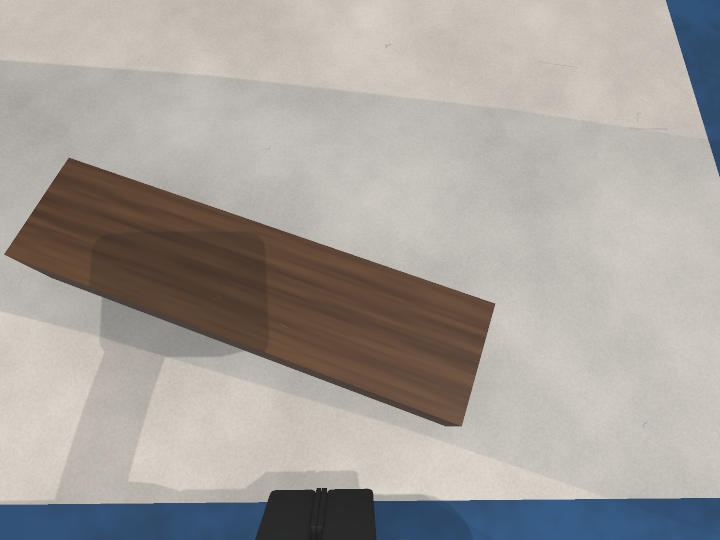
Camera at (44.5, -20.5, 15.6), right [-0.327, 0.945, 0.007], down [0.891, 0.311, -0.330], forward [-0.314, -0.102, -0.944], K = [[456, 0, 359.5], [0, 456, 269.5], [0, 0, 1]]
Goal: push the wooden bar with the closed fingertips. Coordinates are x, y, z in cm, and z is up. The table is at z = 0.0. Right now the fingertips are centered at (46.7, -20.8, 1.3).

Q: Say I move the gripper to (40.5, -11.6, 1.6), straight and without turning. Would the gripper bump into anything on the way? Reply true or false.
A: false

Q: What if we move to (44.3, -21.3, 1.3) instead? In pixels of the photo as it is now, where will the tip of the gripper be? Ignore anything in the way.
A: (333, 411)
